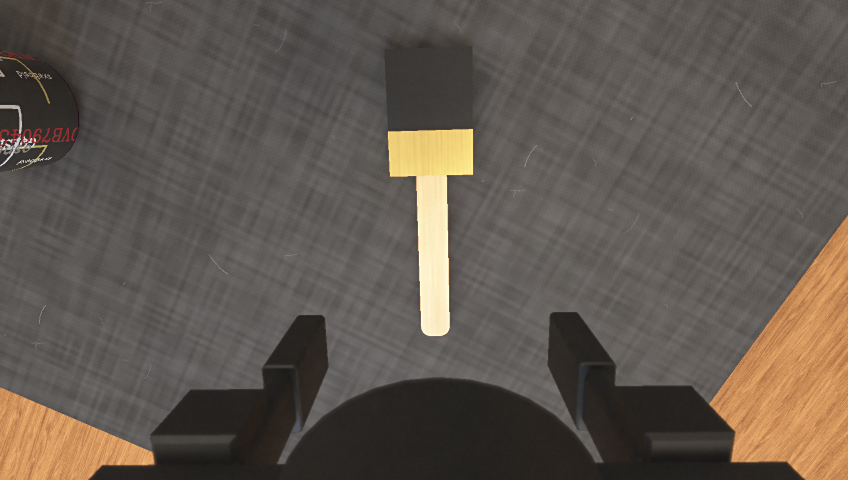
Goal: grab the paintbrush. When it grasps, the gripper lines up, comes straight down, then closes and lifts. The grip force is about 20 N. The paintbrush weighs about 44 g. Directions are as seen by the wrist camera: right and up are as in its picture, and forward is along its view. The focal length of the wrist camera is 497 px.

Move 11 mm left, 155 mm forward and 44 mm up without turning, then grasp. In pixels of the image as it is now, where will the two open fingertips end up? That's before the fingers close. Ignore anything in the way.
(358, 221) and (468, 219)

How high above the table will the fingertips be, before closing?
2 mm

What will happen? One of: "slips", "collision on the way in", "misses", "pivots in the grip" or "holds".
holds
